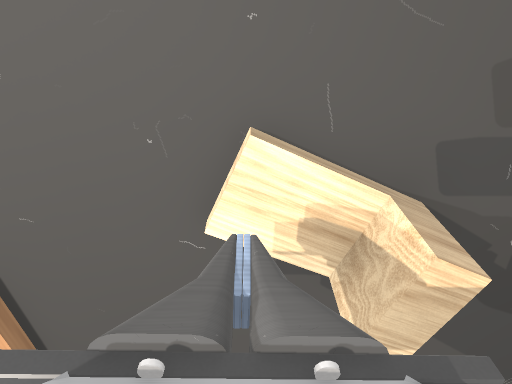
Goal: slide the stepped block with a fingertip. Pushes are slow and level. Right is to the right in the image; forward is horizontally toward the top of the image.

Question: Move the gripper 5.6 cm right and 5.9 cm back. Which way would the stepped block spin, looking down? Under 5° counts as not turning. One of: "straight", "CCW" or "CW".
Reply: CCW

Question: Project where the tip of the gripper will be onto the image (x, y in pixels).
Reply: (376, 356)

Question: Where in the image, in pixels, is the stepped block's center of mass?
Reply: (352, 246)
